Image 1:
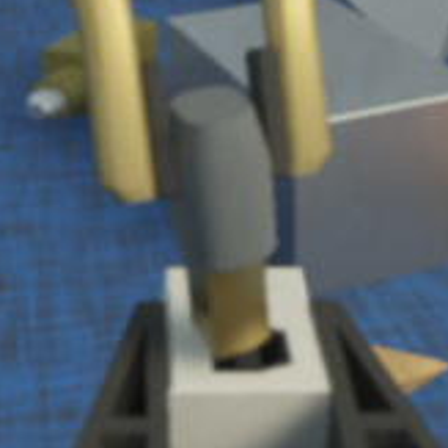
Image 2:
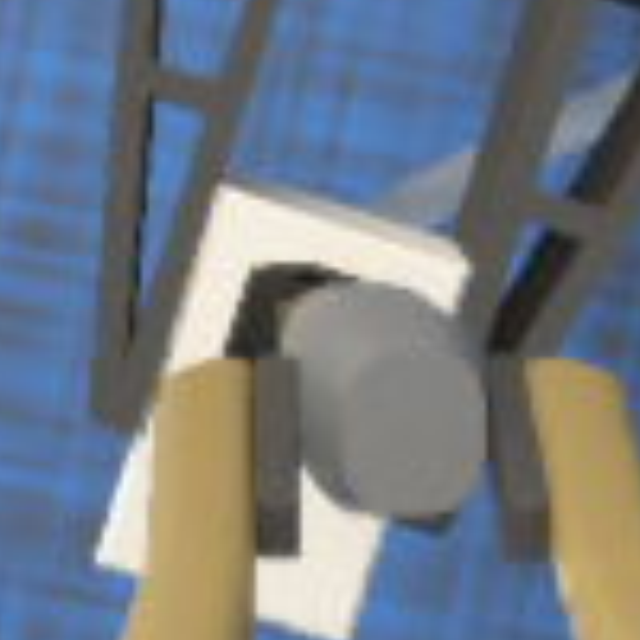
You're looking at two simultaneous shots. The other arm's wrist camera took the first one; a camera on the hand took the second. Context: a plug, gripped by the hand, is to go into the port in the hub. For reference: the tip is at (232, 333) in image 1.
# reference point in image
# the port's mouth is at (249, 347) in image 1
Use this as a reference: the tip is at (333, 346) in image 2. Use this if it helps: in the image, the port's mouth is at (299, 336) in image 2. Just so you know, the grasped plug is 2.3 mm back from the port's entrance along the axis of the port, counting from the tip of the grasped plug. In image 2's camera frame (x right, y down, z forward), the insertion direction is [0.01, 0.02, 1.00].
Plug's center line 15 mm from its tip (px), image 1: (221, 221)
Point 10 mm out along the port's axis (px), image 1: (253, 272)
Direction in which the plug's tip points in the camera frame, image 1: [0.09, 0.88, 0.47]
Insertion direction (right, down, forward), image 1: [-0.02, 0.91, 0.42]
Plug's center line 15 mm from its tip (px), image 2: (370, 386)
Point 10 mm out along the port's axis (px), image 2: (301, 362)
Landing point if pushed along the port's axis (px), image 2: (332, 340)
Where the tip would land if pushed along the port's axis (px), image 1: (232, 349)
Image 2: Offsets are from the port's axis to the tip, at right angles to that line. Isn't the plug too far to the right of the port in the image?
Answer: Yes
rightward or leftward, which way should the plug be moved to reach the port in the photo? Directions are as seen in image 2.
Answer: leftward
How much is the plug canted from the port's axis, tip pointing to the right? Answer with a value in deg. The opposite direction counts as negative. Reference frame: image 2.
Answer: -7
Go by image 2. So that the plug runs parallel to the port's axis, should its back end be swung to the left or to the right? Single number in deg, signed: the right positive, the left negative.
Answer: -7
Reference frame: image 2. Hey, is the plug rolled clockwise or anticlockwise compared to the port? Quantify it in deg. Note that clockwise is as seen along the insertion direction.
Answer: 18 degrees anticlockwise
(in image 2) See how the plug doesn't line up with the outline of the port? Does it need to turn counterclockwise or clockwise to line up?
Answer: clockwise
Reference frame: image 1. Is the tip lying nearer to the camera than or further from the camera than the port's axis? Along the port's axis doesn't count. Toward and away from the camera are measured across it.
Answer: Nearer
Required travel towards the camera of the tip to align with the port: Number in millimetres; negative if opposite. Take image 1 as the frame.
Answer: -1
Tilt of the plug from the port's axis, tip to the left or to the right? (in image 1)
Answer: Right
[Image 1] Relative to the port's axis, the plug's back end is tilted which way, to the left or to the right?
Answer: Left
